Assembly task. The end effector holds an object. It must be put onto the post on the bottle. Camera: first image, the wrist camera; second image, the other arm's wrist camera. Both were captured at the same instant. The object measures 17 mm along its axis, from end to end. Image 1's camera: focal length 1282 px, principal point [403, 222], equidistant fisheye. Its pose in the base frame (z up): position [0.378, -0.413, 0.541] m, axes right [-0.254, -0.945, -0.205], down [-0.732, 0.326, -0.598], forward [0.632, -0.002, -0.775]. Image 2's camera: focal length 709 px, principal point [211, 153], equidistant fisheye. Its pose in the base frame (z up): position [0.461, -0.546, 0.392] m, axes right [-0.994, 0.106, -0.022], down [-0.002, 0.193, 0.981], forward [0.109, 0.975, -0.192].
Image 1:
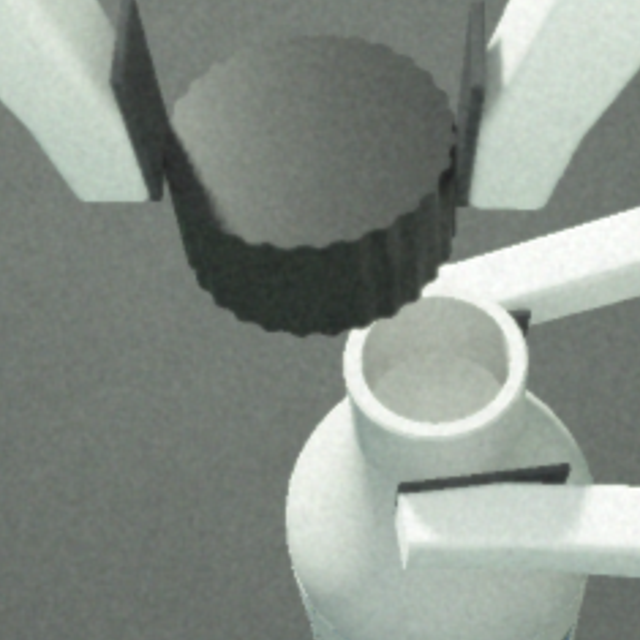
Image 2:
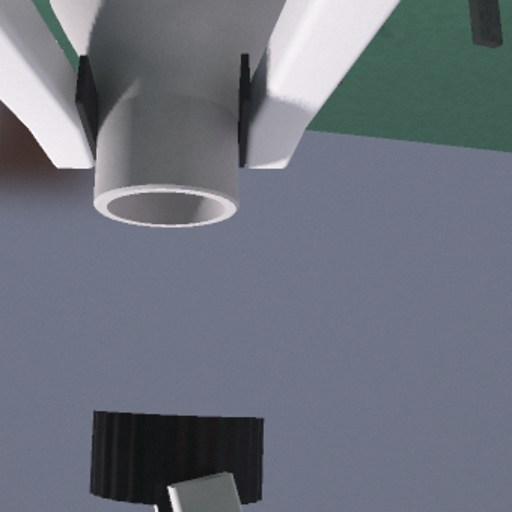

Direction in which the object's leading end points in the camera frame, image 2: [0.03, -0.93, 0.36]
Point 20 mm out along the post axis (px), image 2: [164, 312]
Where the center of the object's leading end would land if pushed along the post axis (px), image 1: [343, 384]
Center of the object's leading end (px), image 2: [178, 415]

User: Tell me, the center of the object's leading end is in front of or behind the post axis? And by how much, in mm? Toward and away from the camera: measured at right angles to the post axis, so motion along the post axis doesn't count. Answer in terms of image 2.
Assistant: Behind, 14.3 mm

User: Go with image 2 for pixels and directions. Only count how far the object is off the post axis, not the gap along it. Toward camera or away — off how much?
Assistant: 14.3 mm away from the camera.
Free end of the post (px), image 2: [166, 209]
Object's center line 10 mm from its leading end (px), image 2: [176, 463]
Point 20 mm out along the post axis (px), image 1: [433, 282]
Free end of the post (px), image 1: [435, 357]
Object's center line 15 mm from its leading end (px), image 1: [309, 143]

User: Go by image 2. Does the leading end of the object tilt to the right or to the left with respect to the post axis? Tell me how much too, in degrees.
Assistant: Right, 2°

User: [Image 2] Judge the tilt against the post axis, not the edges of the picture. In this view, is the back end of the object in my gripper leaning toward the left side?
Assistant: Yes
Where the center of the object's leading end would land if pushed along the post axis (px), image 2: [180, 228]
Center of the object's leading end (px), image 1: [319, 224]
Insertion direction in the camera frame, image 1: [0.04, 0.61, 0.79]

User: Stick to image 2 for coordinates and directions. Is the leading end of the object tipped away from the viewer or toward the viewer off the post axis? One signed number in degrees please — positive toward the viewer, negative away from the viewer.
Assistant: -1

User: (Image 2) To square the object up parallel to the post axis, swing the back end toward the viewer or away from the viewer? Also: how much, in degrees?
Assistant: Away, 1°
